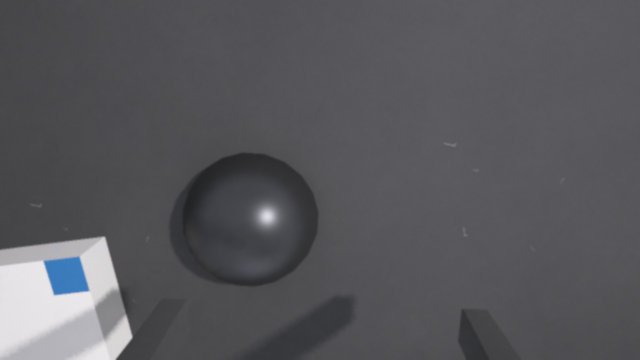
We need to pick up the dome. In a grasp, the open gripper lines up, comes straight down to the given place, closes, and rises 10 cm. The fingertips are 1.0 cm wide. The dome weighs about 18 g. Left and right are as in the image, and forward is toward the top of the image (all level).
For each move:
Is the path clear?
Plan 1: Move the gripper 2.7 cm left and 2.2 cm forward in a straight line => Yes.
